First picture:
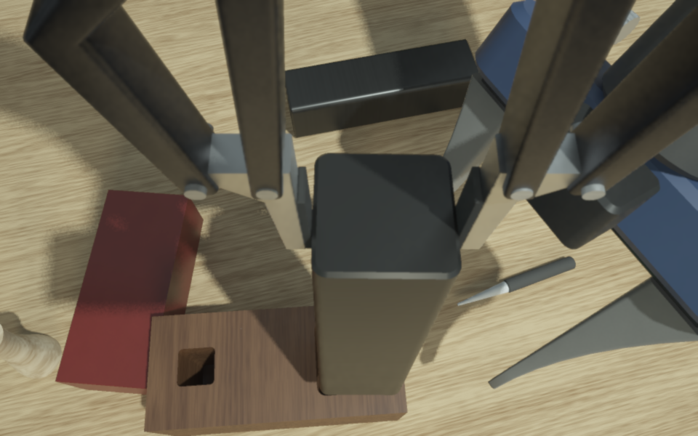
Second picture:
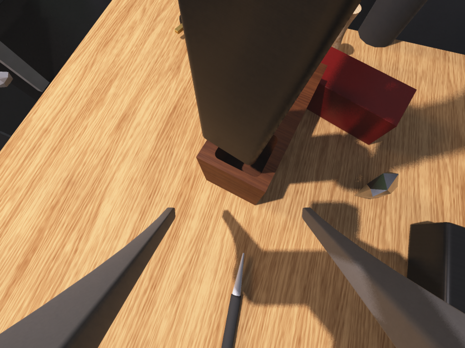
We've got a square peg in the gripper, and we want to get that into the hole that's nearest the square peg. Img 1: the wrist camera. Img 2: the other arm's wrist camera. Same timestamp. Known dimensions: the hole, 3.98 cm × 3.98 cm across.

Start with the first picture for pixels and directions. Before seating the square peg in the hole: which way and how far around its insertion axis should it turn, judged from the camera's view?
counterclockwise 4.0°
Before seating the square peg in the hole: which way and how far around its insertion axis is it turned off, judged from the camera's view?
clockwise 4.0°
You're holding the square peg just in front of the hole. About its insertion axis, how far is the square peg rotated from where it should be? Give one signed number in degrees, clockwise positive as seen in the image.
+4.0°
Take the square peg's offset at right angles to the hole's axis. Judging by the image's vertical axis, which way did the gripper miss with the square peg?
Down
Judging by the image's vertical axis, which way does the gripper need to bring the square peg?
Up
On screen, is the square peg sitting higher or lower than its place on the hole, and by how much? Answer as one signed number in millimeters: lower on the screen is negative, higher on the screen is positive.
-4.5 mm
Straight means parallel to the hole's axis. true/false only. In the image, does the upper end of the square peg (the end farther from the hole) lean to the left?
false
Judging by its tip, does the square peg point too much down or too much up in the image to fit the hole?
down
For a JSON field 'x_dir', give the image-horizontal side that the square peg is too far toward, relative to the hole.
right
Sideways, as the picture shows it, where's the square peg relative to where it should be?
Too far right
